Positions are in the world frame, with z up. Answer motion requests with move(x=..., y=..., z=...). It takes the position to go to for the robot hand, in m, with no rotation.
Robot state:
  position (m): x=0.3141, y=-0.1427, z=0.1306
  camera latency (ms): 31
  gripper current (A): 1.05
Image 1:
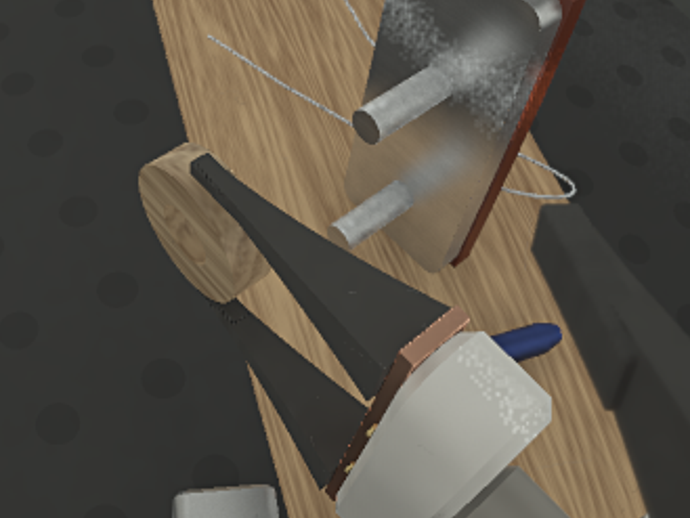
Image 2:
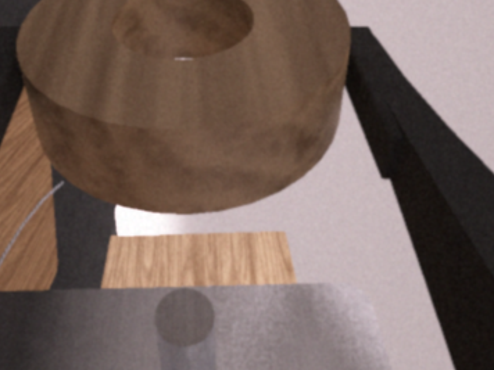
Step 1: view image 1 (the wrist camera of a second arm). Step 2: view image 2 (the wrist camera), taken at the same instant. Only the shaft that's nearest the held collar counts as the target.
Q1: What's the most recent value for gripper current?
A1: 1.05 A
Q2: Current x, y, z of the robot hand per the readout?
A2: x=0.3141, y=-0.1427, z=0.1306
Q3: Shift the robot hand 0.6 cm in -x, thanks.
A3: move(x=0.3081, y=-0.1427, z=0.1306)
